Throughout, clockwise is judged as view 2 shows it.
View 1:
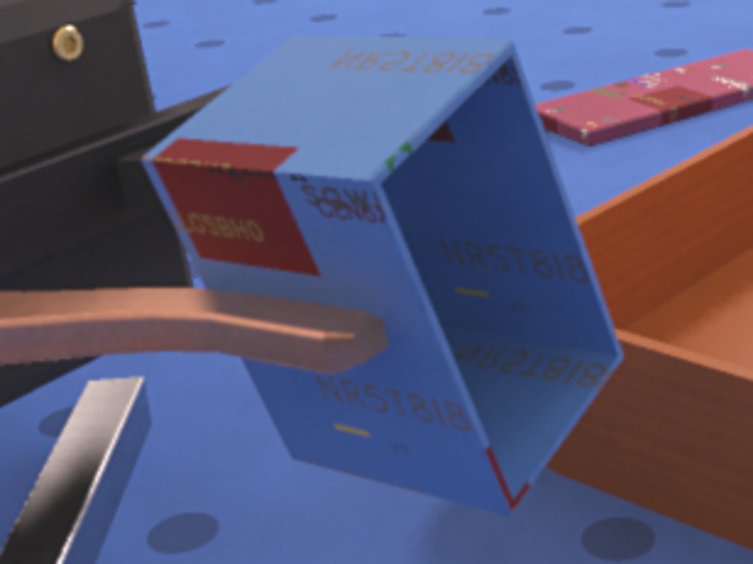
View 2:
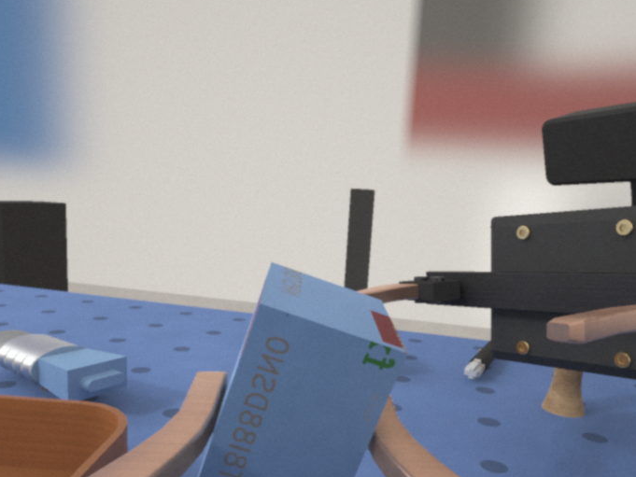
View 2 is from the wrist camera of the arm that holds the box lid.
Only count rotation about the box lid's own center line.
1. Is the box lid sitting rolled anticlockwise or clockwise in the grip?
Clockwise

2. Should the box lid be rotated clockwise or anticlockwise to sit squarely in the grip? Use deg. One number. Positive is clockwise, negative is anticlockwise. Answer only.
-17
